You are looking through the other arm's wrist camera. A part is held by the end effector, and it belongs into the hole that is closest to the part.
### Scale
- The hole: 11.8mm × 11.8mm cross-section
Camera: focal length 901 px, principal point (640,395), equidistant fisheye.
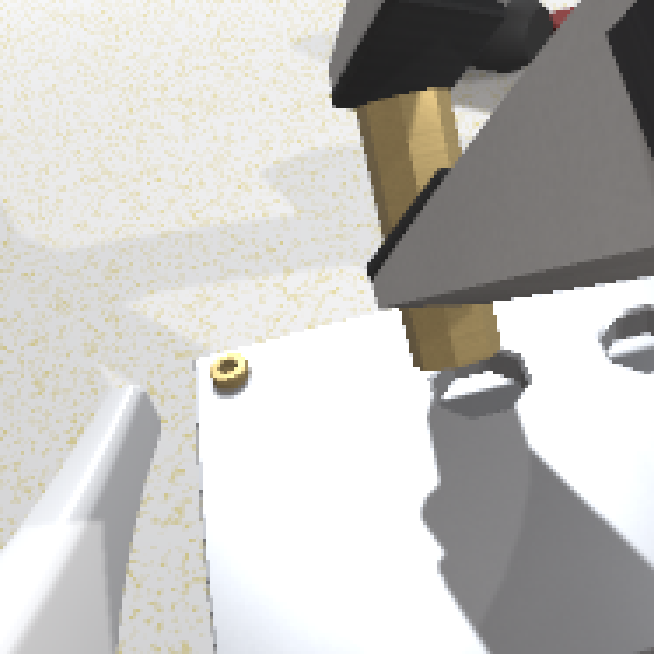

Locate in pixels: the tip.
(457,357)
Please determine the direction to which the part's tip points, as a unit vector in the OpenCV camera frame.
[0.17, 0.94, 0.29]
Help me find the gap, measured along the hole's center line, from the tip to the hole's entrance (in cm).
0.46
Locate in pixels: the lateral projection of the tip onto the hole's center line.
(475,353)
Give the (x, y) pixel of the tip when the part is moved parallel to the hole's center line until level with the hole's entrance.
(461,382)
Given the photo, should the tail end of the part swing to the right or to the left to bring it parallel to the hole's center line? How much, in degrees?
4.8° right
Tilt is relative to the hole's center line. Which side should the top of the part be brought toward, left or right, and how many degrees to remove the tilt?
Right, 4.8°
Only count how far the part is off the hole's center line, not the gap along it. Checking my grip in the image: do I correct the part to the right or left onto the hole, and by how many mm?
Right, 2.3 mm
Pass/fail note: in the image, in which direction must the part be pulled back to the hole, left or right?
Right
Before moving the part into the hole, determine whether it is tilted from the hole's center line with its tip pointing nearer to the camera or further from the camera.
Nearer
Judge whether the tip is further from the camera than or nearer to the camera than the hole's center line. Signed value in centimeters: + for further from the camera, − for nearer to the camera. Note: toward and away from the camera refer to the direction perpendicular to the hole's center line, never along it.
-0.02
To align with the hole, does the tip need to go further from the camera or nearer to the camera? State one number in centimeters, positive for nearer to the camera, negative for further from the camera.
-0.02
